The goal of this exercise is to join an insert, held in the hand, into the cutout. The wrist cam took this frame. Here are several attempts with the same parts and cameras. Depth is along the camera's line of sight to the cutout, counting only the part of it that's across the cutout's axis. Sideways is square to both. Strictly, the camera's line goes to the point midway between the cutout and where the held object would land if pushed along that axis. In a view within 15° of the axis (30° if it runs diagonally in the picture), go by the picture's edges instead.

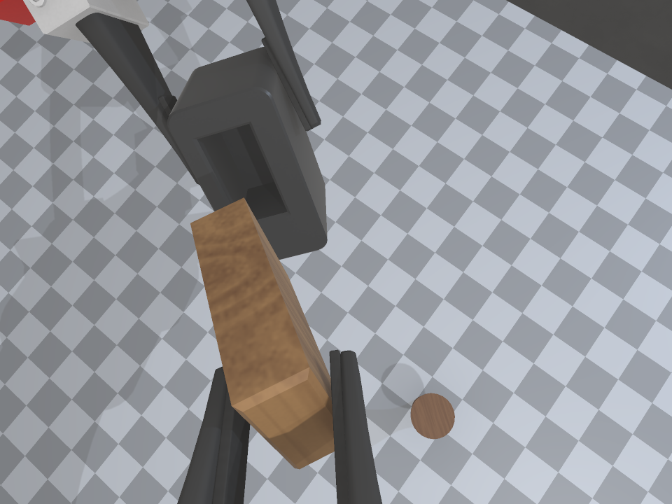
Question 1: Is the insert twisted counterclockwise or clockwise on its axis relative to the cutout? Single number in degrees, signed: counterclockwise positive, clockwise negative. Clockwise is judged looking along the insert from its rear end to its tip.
+1
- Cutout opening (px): (244, 179)
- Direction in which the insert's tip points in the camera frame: [-0.34, -0.62, 0.70]

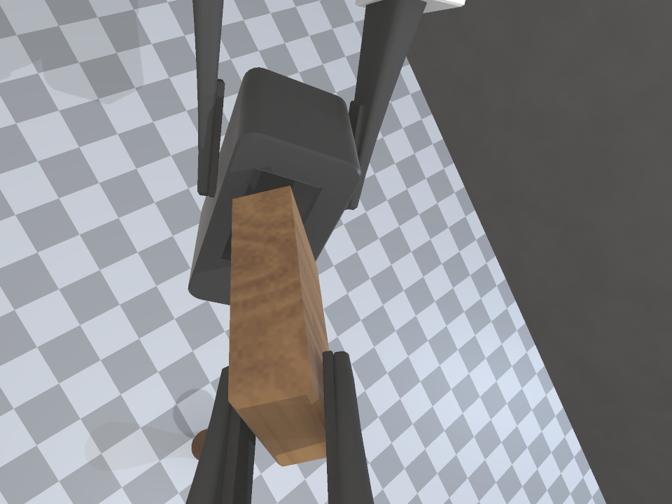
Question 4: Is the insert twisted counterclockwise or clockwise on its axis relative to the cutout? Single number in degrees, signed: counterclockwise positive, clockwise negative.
+34
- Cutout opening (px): (266, 227)
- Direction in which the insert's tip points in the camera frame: [-0.13, -0.72, 0.68]

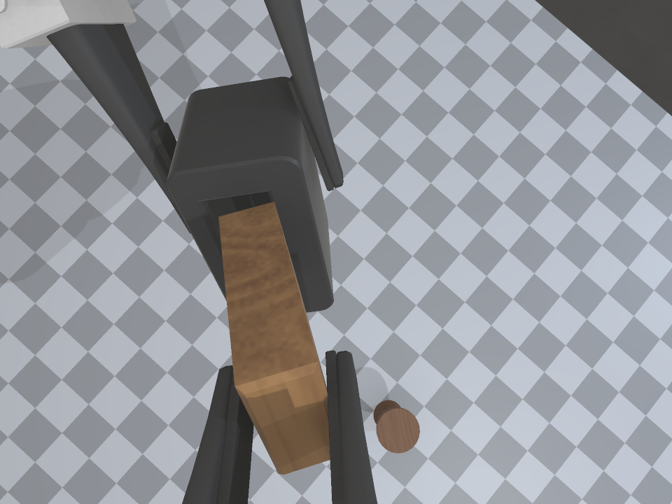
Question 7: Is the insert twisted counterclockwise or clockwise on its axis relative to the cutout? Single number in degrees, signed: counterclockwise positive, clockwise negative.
0
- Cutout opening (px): (252, 244)
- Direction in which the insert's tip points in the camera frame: [-0.24, -0.60, 0.77]

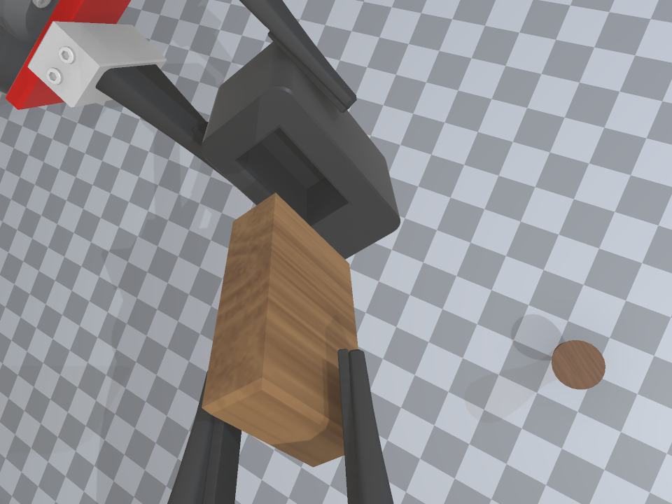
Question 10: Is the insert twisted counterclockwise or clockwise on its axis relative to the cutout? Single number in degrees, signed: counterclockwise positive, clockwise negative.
0
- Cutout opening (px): (294, 184)
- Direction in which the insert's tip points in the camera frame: [-0.05, -0.67, 0.74]

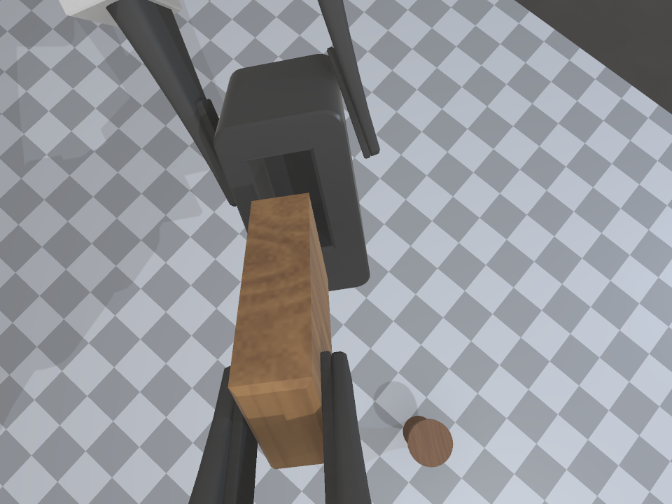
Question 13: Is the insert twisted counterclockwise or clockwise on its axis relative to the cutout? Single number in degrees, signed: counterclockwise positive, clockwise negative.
-2
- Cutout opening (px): (292, 208)
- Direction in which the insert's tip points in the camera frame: [-0.05, -0.67, 0.74]

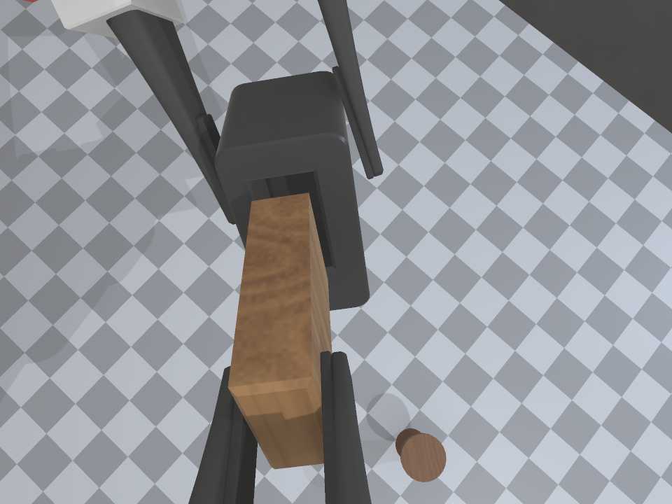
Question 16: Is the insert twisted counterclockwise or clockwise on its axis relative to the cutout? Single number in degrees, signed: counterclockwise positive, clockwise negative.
0
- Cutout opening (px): (293, 229)
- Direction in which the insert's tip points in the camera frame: [-0.05, -0.67, 0.74]

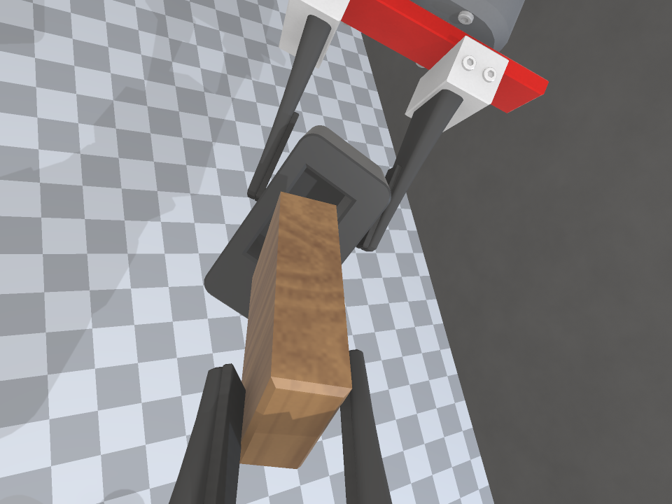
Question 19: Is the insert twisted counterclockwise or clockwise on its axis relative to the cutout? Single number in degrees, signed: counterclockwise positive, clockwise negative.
+17
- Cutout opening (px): (297, 227)
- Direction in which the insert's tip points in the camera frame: [-0.05, -0.67, 0.74]

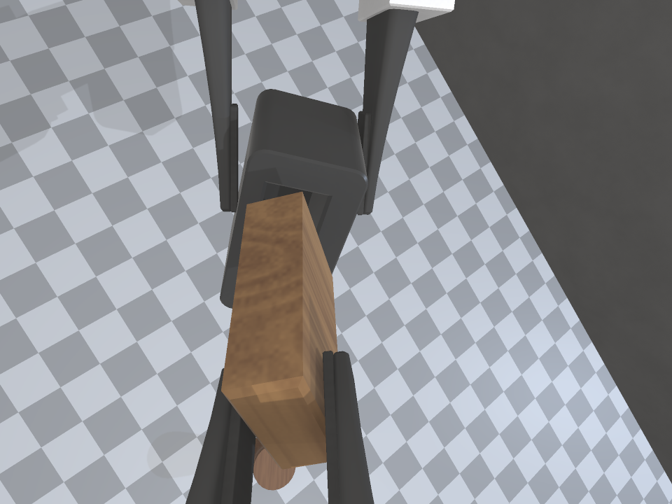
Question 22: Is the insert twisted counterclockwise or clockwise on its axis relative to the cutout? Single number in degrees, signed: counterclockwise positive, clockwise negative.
+30
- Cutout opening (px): (284, 236)
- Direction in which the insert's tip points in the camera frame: [-0.05, -0.67, 0.74]
